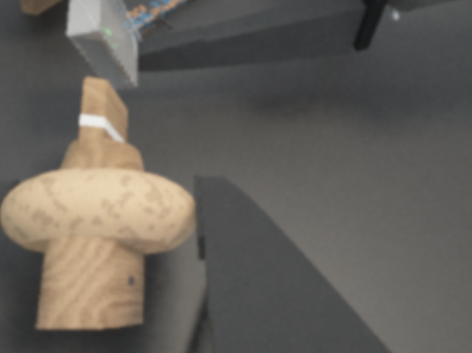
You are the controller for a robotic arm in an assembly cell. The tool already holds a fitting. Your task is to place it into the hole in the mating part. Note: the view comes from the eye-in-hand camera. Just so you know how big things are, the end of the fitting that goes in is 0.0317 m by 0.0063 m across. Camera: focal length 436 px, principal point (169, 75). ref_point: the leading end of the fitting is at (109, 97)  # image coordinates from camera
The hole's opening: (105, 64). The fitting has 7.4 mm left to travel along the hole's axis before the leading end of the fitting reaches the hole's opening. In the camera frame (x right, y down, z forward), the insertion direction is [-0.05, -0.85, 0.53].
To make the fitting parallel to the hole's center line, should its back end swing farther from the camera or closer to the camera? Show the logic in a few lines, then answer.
If it were straight, the fitting would be seen about 61° from end-on
It's seen about 65° from end-on
Its back end leans 65 - 61 = 4° farther from the camera, so its tip points closer to the camera
=> closer
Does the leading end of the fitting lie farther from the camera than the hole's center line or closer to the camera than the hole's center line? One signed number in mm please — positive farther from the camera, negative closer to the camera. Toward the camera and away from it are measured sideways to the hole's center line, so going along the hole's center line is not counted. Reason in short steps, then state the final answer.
Tip at (109, 97), hole at (105, 64)
Gap along the axis ≈ 7.4 mm
Pushed straight in, it lands at (109, 78)
Its miss has a component of 13.6 px farther from the camera
Scale that way ≈ 1.61 px/mm
Offset = 13.6 / 1.61 = 8.4 mm
=> 8.4
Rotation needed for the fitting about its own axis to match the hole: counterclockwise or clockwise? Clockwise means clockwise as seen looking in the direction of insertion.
counterclockwise
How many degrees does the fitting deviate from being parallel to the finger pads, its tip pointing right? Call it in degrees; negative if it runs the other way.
0
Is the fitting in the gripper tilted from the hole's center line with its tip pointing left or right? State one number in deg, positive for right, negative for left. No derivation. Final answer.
2
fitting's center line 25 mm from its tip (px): (104, 170)
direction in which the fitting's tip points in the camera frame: [-0.01, -0.88, 0.47]
